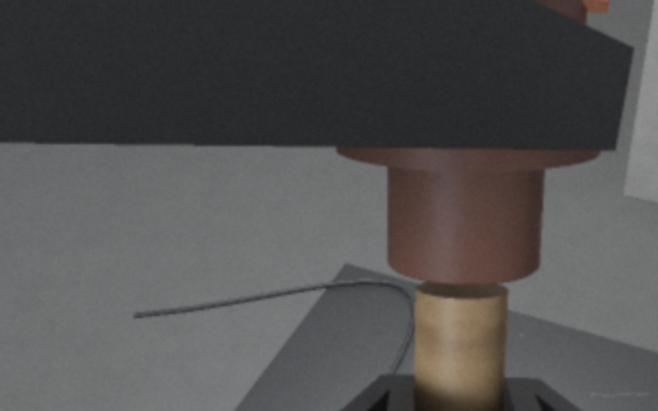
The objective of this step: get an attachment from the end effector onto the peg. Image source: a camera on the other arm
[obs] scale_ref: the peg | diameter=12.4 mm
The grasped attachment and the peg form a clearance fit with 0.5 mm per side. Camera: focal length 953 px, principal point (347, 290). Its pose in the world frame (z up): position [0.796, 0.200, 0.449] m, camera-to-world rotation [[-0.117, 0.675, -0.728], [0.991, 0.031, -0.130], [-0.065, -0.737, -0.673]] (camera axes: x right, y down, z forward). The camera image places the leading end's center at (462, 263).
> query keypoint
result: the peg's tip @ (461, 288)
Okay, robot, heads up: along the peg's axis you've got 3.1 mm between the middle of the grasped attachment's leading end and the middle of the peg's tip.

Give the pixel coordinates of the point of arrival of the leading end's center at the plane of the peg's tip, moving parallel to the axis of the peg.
(462, 286)

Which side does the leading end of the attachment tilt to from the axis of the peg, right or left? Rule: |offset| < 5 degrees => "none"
none

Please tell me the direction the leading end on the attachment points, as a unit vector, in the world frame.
[0.42, 0.00, -0.91]

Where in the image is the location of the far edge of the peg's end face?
(462, 279)

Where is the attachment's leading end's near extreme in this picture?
(462, 286)

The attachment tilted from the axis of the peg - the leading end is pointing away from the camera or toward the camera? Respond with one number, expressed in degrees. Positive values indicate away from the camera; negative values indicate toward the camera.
5.0

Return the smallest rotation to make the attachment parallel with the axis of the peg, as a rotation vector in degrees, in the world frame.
[0, -5, 0]

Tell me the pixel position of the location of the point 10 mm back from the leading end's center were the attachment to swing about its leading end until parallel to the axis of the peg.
(464, 189)

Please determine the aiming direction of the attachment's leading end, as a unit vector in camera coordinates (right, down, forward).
[0.01, 0.95, 0.30]

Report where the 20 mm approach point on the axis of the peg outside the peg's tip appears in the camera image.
(466, 138)

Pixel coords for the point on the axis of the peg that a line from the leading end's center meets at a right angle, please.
(462, 266)

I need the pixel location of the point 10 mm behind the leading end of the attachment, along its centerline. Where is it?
(464, 190)
